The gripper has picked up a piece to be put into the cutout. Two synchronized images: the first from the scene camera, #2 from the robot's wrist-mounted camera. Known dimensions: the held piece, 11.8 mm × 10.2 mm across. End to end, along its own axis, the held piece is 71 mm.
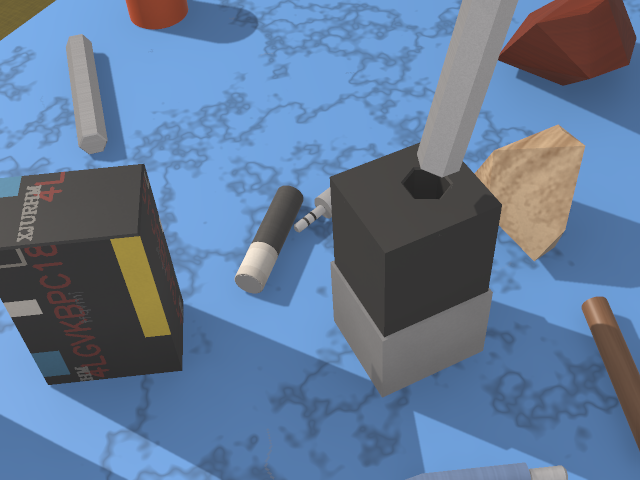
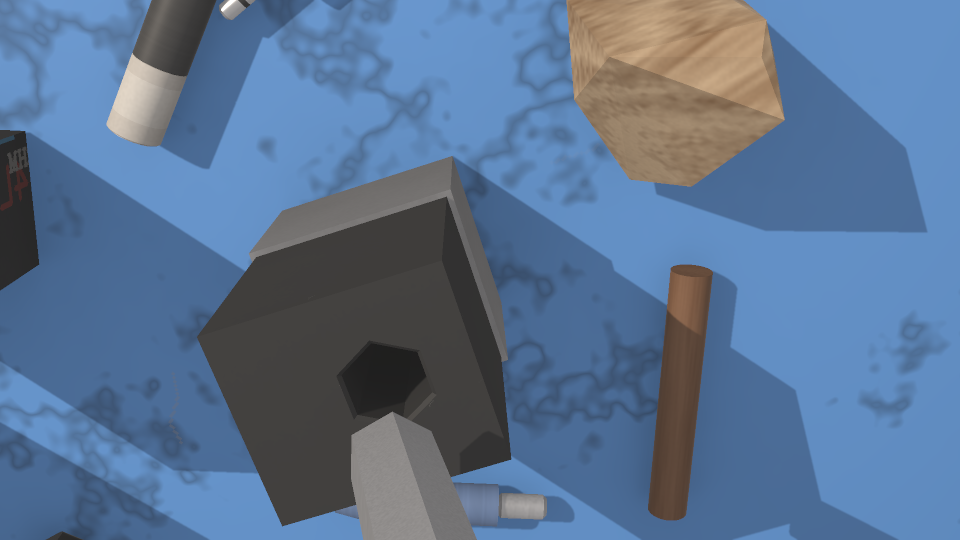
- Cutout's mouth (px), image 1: [426, 182]
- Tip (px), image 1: [437, 164]
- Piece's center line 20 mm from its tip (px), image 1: [457, 100]
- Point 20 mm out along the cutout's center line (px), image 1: [430, 126]
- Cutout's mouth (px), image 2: [386, 385]
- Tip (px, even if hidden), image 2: [390, 452]
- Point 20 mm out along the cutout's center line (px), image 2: [373, 458]
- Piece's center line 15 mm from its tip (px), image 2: [408, 510]
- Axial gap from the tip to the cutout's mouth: 10.8 mm
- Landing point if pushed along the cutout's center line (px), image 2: [396, 413]
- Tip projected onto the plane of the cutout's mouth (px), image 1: [435, 193]
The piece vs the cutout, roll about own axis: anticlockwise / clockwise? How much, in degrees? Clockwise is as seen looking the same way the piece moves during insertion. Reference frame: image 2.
21 degrees clockwise
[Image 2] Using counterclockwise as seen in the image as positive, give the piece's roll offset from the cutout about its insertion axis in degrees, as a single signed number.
-21
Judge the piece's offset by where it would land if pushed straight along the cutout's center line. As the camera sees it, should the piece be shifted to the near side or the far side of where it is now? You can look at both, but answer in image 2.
the near side
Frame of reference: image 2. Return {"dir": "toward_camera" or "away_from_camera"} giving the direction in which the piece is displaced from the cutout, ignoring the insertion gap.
{"dir": "away_from_camera"}
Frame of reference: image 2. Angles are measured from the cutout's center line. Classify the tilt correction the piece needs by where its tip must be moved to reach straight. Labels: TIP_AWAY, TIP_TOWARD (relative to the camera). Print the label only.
TIP_TOWARD
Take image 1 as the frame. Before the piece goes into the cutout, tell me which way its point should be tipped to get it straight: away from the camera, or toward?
Away
